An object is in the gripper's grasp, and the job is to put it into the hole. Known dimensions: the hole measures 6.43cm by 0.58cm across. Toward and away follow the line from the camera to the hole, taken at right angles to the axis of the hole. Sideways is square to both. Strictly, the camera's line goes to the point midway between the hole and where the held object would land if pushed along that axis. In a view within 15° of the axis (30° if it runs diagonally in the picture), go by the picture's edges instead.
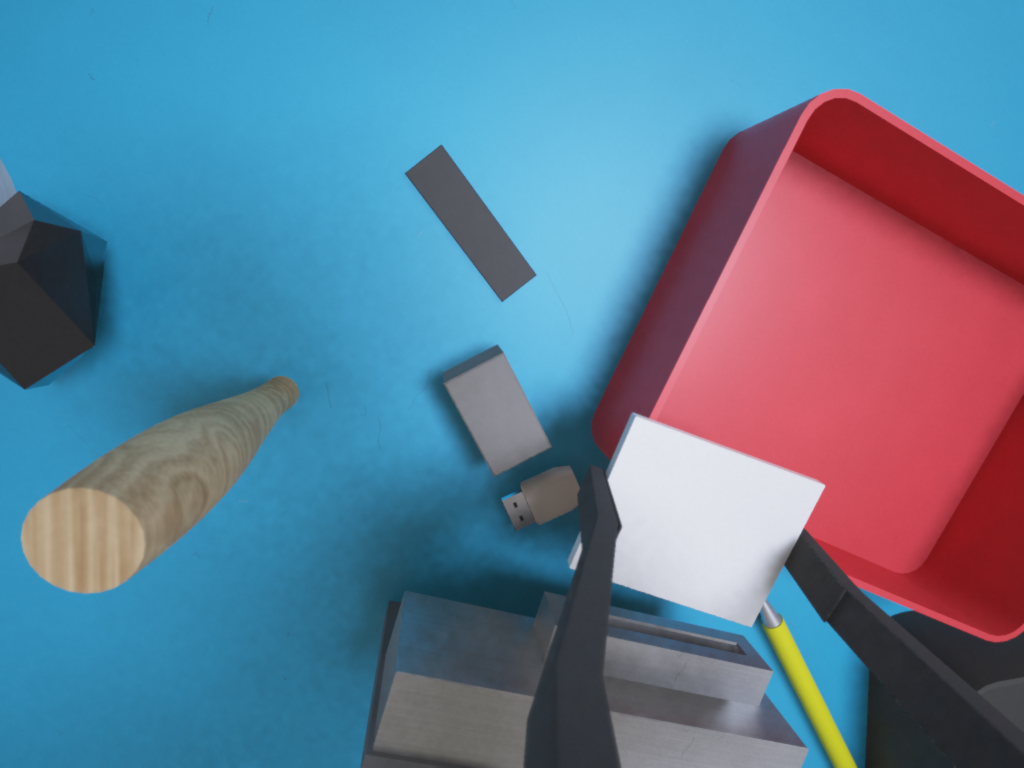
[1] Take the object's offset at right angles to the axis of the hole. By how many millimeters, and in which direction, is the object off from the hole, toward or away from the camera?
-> 12 mm toward the camera
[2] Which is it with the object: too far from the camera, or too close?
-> Too close to the camera, 12 mm.
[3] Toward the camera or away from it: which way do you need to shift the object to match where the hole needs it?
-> Away
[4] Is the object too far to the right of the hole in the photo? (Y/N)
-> N
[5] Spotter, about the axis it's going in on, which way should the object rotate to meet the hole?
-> Counterclockwise
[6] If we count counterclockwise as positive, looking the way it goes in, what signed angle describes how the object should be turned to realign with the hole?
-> 4°
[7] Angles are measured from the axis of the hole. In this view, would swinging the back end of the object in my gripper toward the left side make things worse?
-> No
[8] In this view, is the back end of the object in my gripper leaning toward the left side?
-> No
